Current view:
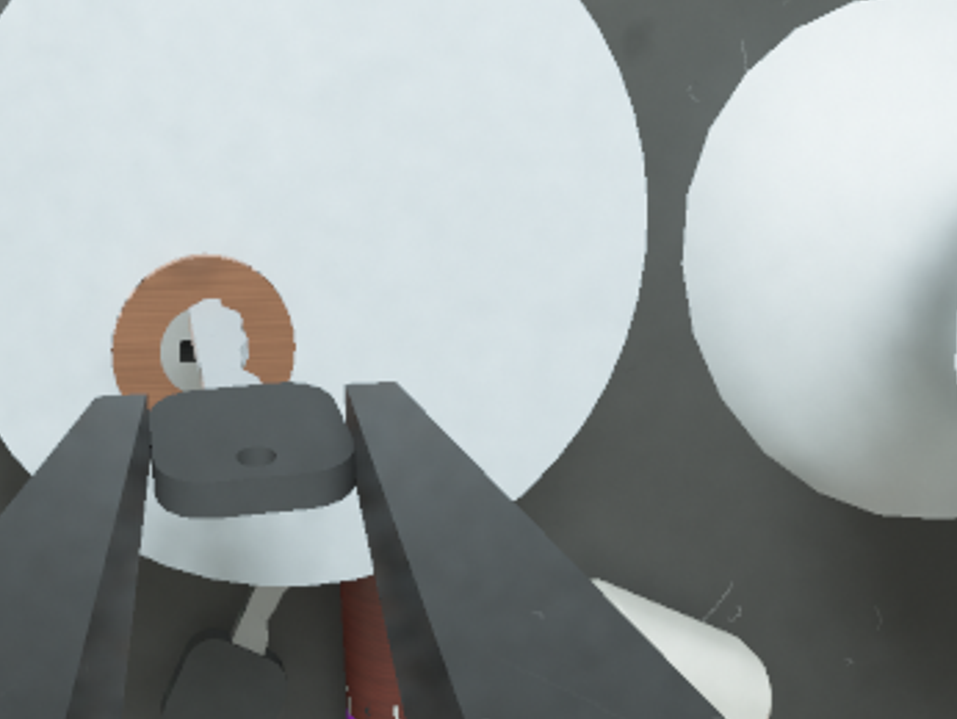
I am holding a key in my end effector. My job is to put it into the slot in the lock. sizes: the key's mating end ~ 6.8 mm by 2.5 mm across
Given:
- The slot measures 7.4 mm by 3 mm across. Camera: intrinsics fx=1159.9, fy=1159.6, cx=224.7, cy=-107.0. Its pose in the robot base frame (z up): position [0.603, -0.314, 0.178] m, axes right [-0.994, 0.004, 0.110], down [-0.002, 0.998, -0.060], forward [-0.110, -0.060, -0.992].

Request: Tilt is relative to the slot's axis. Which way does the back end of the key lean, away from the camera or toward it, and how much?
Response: Away from the camera, 4 degrees.
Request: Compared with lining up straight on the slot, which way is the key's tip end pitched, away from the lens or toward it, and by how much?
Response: Toward the lens, 4°
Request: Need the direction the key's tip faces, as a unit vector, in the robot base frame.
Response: [0.00, -0.07, -1.00]
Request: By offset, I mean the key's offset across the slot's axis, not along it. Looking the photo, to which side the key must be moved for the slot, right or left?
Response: Left
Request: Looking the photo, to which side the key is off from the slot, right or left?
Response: Right
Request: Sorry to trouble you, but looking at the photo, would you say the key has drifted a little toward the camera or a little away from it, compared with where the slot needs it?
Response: toward
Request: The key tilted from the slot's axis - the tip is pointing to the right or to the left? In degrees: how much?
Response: right, 1 degree
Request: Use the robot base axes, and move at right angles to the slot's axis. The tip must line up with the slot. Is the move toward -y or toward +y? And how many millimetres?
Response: +y, 8.8 mm
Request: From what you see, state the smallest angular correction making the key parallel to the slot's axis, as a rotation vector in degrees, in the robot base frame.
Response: [4, 0, 0]
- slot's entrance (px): [204, 350]
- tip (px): [211, 308]
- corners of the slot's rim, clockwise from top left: [179, 340], [229, 338], [229, 360], [179, 362]
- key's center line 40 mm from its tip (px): [249, 447]
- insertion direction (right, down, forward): [-0.11, 0.06, 0.99]
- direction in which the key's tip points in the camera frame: [-0.11, -0.01, 0.99]
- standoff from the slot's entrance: 9.5 mm
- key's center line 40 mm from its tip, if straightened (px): [249, 421]
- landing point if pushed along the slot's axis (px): [205, 288]
